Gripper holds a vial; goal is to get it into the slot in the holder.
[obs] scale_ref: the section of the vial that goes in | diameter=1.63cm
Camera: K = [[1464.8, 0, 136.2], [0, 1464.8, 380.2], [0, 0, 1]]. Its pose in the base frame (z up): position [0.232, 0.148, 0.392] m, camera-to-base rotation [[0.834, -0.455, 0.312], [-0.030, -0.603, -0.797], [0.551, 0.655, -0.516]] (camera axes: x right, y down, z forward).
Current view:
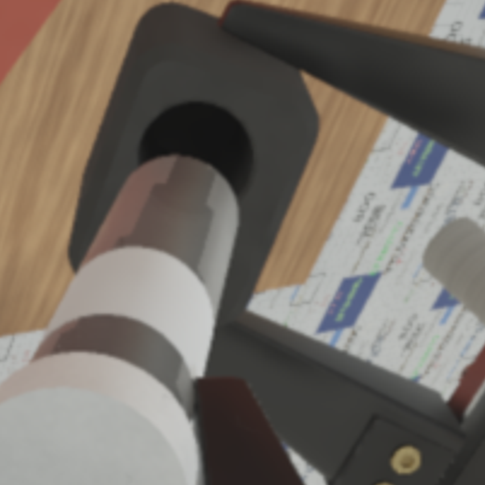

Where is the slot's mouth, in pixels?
x=195, y=160

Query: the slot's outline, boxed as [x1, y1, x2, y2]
[137, 102, 253, 216]

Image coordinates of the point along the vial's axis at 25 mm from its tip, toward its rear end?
x=155, y=273

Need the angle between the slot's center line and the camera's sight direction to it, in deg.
15

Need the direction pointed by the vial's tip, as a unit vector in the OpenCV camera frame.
[0.13, -0.38, 0.91]

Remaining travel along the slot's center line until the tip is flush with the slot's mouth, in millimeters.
Unclear when looking along the axis: probably 18 to 41 mm. A side view would help.

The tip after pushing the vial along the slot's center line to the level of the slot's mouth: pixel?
x=176, y=163

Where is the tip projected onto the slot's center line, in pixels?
x=198, y=210

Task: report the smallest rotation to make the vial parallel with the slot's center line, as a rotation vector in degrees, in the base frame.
[2, 6, -2]

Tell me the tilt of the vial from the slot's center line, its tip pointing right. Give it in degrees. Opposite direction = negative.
6

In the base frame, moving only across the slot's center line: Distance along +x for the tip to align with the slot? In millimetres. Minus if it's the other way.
2

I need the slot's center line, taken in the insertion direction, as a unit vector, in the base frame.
[0.48, -0.50, -0.72]

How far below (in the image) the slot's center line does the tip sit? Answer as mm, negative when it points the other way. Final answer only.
0

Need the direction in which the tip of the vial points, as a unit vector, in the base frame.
[0.57, -0.50, -0.65]

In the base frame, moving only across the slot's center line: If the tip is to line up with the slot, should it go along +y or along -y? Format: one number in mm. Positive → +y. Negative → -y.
0

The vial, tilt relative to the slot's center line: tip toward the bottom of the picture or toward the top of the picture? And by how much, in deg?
0°

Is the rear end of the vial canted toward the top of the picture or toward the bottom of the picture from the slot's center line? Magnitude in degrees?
0°

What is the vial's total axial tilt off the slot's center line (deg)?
6
